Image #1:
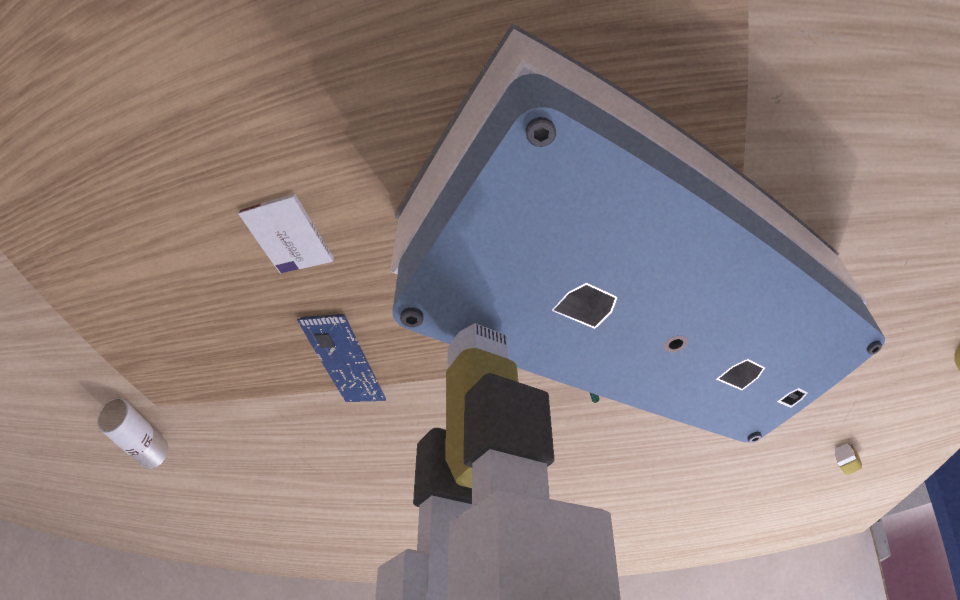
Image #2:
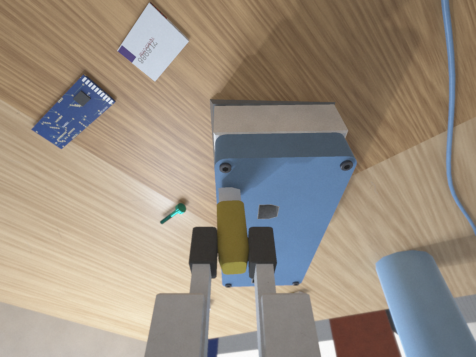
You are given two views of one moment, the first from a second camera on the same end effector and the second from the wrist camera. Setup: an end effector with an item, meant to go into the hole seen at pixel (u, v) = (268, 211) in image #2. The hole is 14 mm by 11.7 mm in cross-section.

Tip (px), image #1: [480, 341]
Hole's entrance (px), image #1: [587, 305]
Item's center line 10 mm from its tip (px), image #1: [481, 370]
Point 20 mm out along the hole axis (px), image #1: [600, 364]
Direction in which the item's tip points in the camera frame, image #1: [-0.03, -0.69, 0.73]
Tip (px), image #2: [229, 195]
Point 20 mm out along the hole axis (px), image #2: [272, 241]
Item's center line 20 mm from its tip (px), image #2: [231, 226]
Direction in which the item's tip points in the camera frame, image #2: [-0.06, -0.72, 0.69]
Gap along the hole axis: 2.4 mm
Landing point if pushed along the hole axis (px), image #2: [229, 192]
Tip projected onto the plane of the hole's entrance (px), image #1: [479, 335]
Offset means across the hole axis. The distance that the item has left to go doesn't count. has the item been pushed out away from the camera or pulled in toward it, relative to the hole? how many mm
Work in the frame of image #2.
pulled in toward the camera, 21.5 mm
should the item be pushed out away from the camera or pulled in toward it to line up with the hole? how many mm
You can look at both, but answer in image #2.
pushed out away from the camera, 21.5 mm
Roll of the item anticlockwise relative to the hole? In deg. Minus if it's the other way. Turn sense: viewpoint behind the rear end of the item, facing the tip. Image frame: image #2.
0
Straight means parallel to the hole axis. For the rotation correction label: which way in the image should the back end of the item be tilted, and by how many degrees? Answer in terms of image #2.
Left, 2°
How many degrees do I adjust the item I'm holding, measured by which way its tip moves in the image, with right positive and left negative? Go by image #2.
2°
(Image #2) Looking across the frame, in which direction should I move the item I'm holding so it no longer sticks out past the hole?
To the right.
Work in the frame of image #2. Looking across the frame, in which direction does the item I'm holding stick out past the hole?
To the left.
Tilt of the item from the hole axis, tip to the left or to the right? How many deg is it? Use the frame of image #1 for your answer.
Left, 1°
